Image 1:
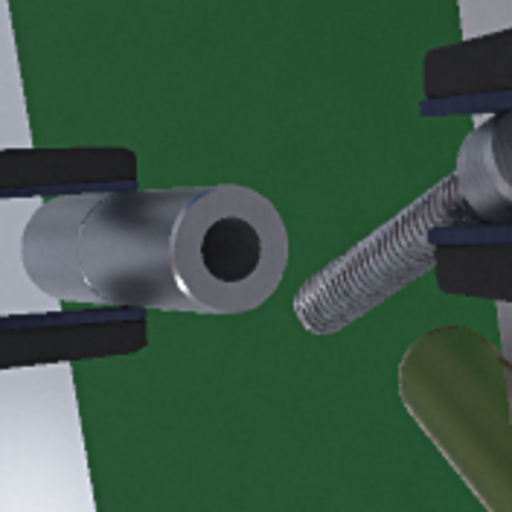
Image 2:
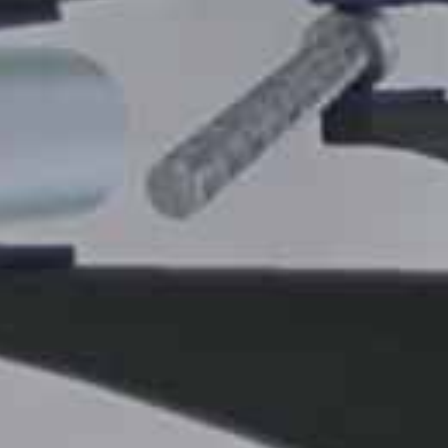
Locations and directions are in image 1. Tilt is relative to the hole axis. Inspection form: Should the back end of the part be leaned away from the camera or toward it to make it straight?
The back end should be leaned 4° away from the camera.
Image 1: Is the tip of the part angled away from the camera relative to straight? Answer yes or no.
yes
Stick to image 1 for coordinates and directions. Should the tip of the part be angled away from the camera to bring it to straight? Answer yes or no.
no
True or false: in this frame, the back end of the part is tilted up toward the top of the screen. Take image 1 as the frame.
True
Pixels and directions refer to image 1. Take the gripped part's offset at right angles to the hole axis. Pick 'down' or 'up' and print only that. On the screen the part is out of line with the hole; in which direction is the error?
down
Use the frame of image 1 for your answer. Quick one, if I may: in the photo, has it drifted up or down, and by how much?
Down, 5.7 mm
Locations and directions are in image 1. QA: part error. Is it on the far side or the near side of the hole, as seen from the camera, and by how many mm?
Far side, 0.8 mm
